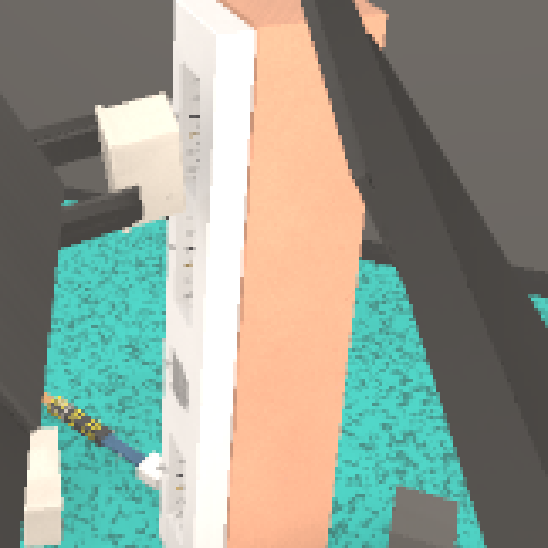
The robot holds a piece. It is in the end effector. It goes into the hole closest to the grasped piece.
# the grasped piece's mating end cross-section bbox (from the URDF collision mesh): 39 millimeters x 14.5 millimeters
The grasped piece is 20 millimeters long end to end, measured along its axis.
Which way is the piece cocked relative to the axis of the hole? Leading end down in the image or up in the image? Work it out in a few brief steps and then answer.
Leading end at [175, 153]
10 mm back along its center line: [142, 163]
If it were straight, that would be at [142, 158]
The difference has a component of 4.6 px down in the image
At about 3.56 px/mm, that's 4.6 / 3.56 = 1.3 mm
Its tail end leans asin(1.3 / 10) = 7° that way, so its leading end points up in the image
Final answer: up

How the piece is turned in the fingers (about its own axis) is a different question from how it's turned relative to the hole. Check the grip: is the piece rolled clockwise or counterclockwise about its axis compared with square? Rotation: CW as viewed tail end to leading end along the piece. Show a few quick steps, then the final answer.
Across its leading end, its midline runs from [168, 135] to [183, 172]
Square in the fingers, that would run from [168, 131] to [183, 176]
So it's rolled about 15° counterclockwise
Final answer: counterclockwise

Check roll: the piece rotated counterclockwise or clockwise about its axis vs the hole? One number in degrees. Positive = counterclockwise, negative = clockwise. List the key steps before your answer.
Across its leading end, its midline runs from [168, 135] to [183, 172]
Matched to the hole, that would run from [169, 142] to [182, 165]
So it's rolled about 21° clockwise
Final answer: -21

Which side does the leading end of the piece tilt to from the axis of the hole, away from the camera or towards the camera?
towards

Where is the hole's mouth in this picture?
[188, 130]

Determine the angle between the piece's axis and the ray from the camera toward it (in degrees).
82°

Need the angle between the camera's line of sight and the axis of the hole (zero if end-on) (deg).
70°

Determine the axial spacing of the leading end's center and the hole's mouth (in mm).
9.7 mm

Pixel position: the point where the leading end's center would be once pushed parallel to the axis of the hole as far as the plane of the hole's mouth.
[207, 149]
